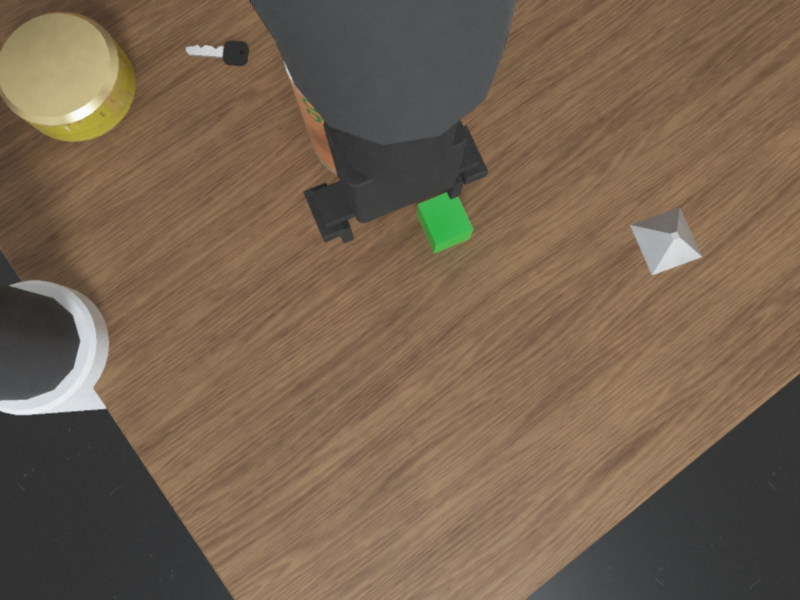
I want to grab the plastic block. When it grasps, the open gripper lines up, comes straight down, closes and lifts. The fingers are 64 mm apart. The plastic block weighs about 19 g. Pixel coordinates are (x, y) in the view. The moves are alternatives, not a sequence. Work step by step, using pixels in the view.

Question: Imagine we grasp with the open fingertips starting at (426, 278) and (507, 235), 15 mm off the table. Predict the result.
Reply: Way in: clear.
Between the pads: nothing. They close 4 mm to the side of it.
Answer: The fingers miss it, and close on air.

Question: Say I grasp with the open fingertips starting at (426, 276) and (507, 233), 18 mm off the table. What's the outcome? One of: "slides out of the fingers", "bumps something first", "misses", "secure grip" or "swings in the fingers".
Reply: Way in: clear.
Between the pads: nothing. They close 3 mm to the side of it.
Answer: misses
